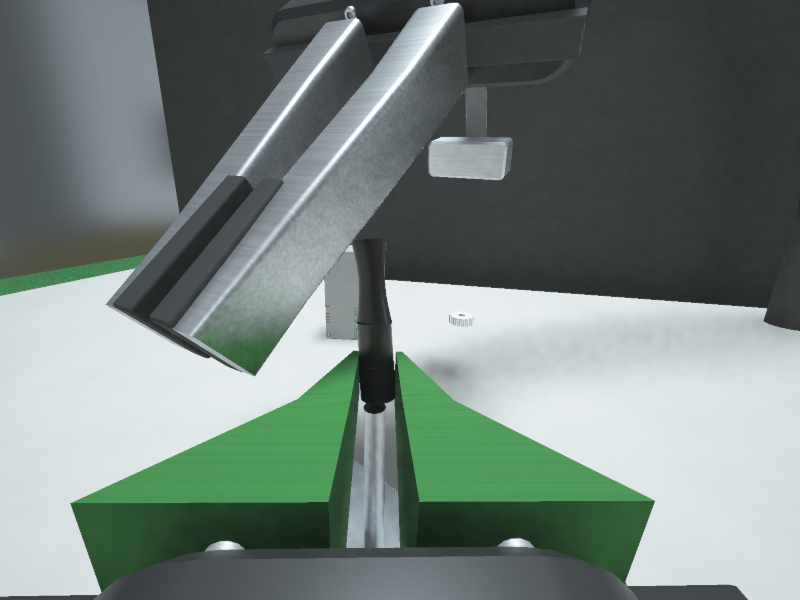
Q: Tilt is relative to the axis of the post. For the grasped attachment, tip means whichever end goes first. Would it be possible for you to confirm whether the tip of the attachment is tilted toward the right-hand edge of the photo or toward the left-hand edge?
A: It is tilted toward the right-hand edge.

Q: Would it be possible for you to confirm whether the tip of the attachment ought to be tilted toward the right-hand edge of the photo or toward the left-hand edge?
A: It ought to be tilted toward the left-hand edge.

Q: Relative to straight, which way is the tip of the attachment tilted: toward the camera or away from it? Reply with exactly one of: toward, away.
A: toward

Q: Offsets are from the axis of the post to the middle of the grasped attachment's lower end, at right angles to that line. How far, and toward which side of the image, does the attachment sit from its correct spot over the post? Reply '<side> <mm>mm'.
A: right 1mm
